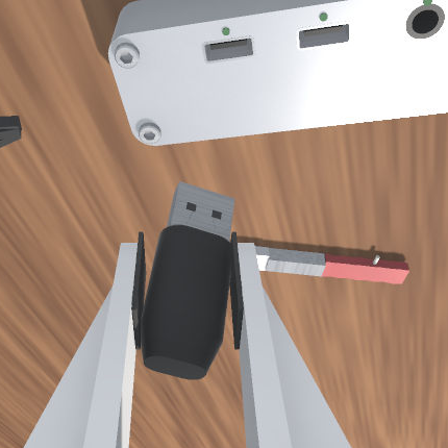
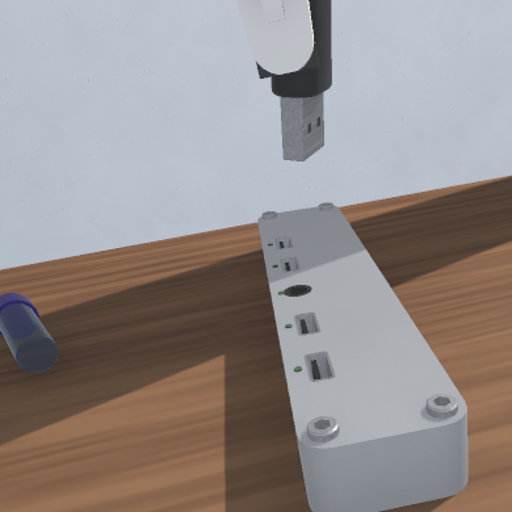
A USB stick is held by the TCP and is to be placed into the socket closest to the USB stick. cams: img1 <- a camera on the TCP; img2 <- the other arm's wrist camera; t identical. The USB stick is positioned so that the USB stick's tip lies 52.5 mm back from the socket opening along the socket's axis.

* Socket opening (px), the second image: [319, 365]
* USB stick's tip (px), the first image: [204, 195]
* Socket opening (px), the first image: [228, 49]
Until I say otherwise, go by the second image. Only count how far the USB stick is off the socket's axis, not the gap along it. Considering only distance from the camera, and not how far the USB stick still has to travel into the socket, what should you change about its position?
Move it farther from the camera
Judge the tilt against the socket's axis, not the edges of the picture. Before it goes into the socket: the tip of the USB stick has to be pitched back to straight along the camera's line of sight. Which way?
Toward the lens
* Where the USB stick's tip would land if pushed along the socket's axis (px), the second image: [333, 373]
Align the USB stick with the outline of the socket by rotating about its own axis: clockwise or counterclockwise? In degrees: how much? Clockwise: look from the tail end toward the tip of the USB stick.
28° counterclockwise
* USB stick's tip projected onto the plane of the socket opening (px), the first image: [213, 61]
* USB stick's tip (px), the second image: [304, 152]
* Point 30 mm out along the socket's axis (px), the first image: [226, 117]
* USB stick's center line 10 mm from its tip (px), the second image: [302, 101]
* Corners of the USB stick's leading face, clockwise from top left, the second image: [282, 160], [304, 144], [324, 146], [304, 162]
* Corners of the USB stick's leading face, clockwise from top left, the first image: [179, 180], [235, 197], [227, 210], [173, 193]
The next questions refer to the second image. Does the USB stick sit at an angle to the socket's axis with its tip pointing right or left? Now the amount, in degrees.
6° left
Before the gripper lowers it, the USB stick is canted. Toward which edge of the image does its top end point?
Right
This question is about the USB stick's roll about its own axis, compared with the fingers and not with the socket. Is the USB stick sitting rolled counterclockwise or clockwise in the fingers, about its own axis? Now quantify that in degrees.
17° clockwise
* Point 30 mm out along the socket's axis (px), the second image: [302, 252]
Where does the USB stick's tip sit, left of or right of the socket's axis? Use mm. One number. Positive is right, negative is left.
+3.2
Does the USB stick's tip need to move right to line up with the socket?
No
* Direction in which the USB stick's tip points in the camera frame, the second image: [0.00, 0.85, 0.52]
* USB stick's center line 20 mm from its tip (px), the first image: [190, 277]
